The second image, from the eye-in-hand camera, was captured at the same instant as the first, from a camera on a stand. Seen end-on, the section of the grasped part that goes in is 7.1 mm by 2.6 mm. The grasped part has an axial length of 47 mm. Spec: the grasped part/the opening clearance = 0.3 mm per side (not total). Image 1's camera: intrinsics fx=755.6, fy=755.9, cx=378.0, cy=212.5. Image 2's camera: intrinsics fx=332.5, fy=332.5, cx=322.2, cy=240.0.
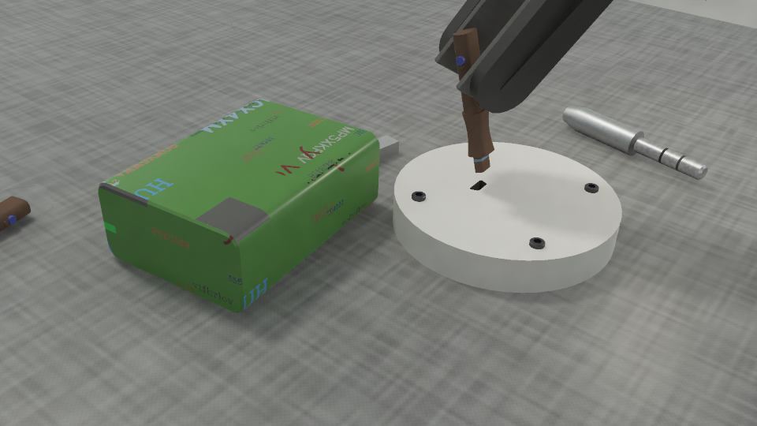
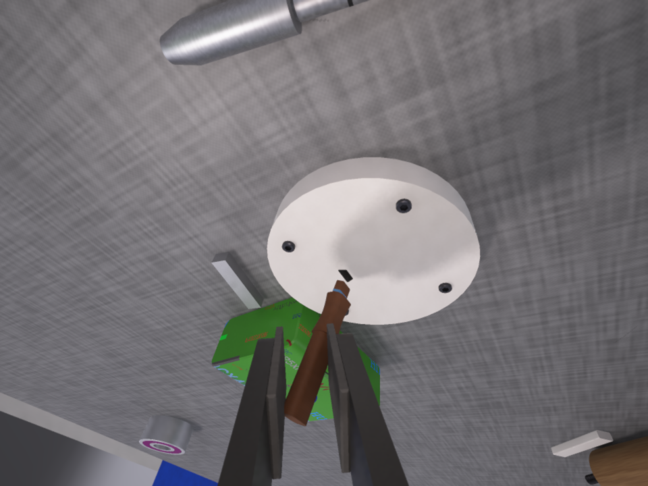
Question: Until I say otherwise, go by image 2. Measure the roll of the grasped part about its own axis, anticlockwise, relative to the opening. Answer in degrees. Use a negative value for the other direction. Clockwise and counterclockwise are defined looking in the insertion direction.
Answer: 0
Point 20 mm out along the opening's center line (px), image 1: x=485, y=133
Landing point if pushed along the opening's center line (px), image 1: x=481, y=184
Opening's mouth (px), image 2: x=346, y=275
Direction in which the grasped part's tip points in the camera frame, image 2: [0.35, -0.73, 0.59]
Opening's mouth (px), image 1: x=478, y=185
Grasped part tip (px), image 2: x=344, y=285
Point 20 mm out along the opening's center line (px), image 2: x=341, y=319
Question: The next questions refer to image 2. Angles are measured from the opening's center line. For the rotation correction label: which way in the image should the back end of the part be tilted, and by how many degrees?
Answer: Right, 13°
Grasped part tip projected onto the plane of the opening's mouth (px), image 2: x=345, y=273
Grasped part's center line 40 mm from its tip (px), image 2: x=302, y=394
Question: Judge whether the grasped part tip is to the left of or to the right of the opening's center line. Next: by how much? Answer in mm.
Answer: Left, 0.3 mm
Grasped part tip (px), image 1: x=483, y=169
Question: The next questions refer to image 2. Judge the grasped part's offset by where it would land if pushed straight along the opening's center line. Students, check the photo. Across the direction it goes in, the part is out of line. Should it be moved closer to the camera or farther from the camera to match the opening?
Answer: Farther
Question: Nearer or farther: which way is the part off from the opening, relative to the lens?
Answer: Nearer
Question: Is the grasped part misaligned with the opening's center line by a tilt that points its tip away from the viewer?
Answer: No
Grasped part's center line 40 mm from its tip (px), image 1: x=467, y=53
